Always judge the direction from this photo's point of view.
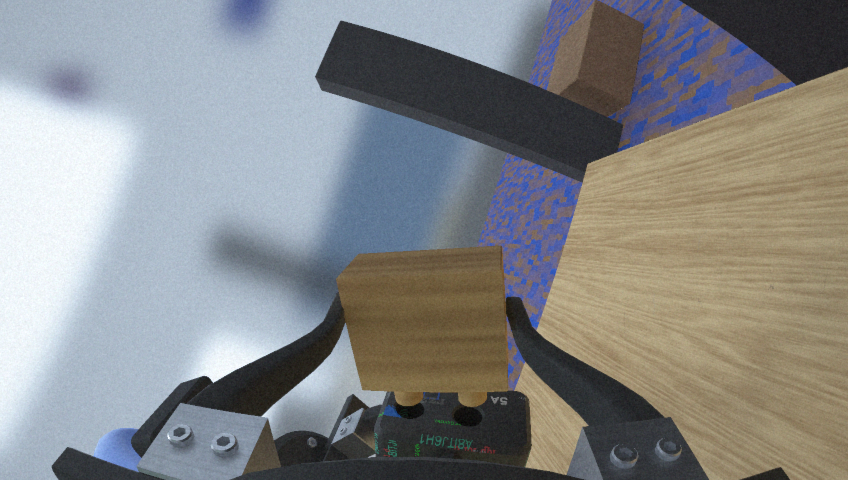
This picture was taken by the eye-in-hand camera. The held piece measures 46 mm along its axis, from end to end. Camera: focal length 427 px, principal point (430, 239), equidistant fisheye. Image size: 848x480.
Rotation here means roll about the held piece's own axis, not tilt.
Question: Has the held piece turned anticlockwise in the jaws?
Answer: no
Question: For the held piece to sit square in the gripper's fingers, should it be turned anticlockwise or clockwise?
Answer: anticlockwise
